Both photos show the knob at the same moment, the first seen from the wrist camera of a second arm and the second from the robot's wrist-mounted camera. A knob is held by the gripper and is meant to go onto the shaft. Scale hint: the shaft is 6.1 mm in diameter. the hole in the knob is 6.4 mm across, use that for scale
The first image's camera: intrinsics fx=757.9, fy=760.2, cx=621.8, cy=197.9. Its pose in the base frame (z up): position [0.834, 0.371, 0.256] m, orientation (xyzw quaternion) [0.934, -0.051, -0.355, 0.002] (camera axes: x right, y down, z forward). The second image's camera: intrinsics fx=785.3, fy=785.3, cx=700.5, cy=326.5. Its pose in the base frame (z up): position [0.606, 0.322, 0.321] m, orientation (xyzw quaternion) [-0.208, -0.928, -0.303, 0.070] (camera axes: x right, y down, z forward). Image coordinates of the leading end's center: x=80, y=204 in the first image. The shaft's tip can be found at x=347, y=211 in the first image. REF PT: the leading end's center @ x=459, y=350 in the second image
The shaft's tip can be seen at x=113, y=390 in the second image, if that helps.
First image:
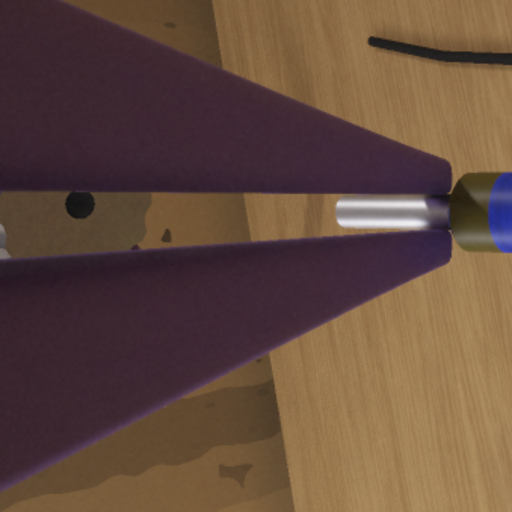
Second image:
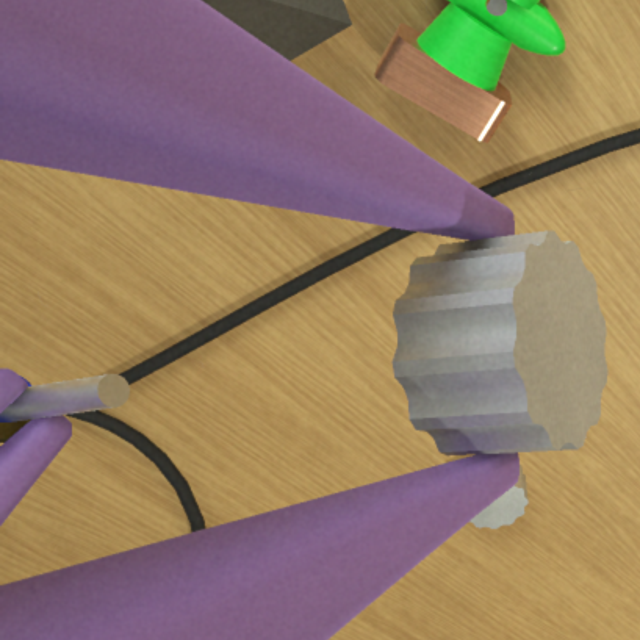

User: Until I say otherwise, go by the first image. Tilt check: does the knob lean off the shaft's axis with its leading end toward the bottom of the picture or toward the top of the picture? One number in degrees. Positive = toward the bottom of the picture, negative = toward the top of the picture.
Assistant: 1
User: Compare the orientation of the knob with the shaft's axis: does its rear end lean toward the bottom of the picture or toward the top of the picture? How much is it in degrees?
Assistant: up, 1°
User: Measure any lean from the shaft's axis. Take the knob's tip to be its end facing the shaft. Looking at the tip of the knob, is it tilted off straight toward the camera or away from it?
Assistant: Away
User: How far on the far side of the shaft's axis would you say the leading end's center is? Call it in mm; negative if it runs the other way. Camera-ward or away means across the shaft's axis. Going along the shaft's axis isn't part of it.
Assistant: -1
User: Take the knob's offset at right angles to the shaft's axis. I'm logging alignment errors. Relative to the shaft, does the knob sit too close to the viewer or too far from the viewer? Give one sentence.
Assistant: It sits too close to the viewer.
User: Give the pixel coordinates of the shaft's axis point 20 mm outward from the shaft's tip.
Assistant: x=262, y=210
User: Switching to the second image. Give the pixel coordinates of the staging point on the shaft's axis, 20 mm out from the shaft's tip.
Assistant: x=205, y=377
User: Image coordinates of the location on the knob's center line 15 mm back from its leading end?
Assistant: x=544, y=342
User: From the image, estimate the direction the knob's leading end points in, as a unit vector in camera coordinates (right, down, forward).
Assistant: [-0.96, 0.08, 0.26]
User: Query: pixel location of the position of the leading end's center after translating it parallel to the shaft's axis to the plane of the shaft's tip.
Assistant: x=114, y=399
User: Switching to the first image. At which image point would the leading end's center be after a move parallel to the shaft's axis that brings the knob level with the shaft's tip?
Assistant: x=343, y=205
